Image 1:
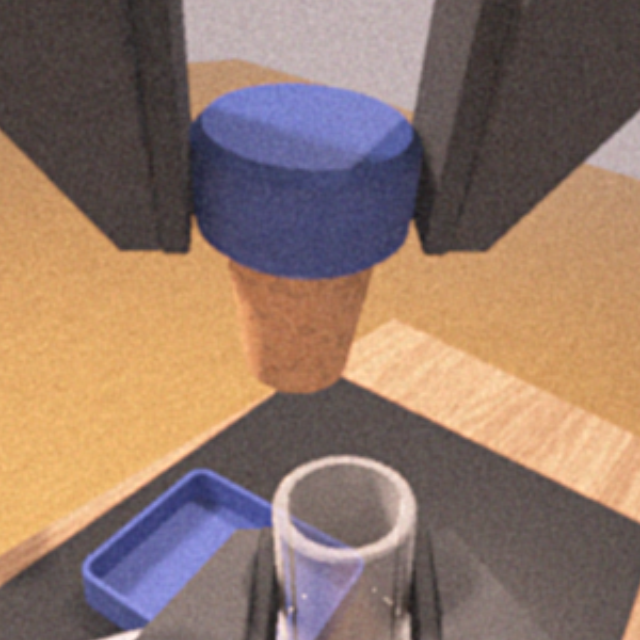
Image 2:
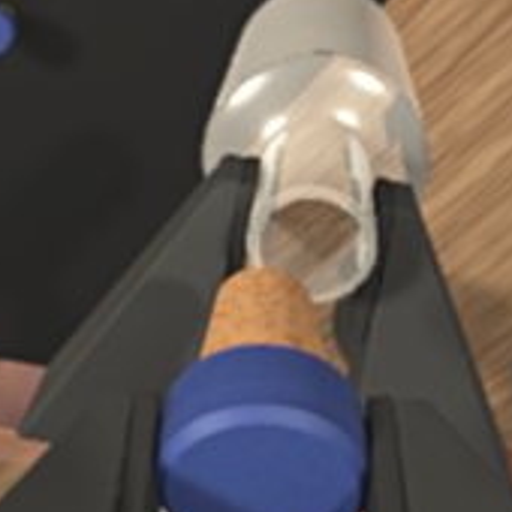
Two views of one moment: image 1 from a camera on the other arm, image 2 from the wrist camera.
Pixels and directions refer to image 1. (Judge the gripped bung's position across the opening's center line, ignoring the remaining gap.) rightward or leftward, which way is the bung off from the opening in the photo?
leftward

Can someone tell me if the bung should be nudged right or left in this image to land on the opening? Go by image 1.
It should be nudged right.

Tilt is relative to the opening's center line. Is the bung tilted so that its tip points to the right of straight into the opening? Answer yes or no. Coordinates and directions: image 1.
no

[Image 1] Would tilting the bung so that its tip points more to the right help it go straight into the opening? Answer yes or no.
yes

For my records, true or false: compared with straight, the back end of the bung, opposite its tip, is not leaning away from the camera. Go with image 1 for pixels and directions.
True

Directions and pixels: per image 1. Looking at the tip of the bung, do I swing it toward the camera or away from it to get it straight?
Toward

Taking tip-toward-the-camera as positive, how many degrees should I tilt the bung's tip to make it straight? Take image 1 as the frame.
9 degrees

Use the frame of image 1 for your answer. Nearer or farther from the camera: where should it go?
nearer
